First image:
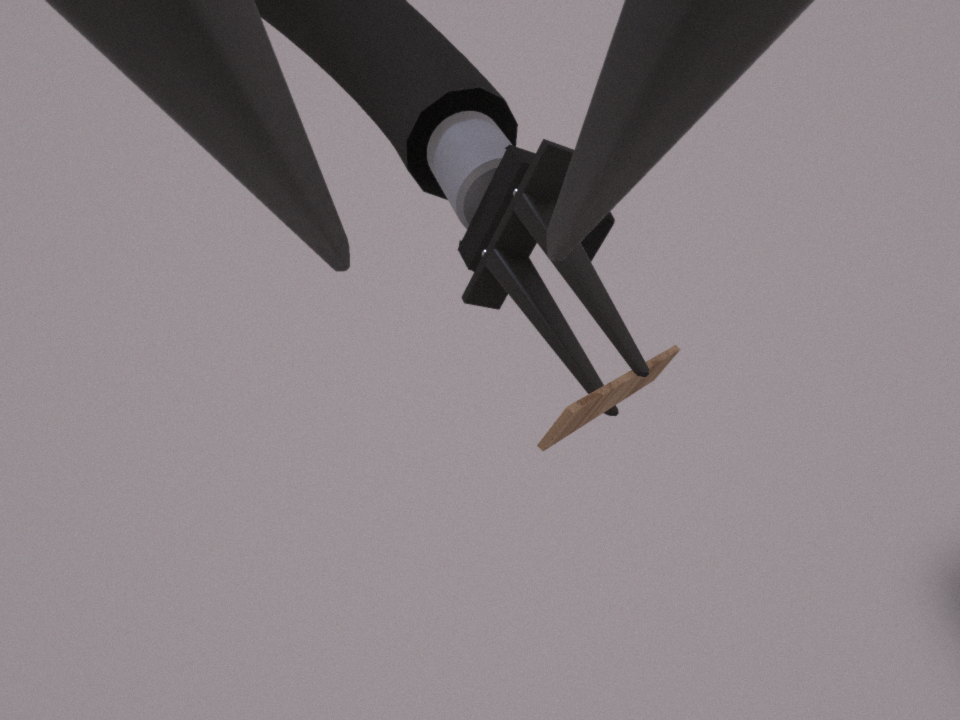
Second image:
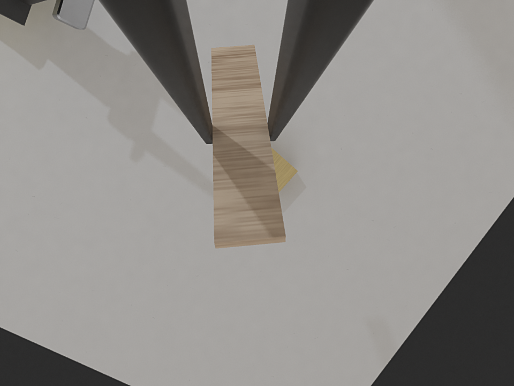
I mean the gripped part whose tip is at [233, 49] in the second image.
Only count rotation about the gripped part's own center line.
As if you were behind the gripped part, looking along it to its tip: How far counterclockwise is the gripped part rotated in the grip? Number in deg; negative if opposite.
+2.1
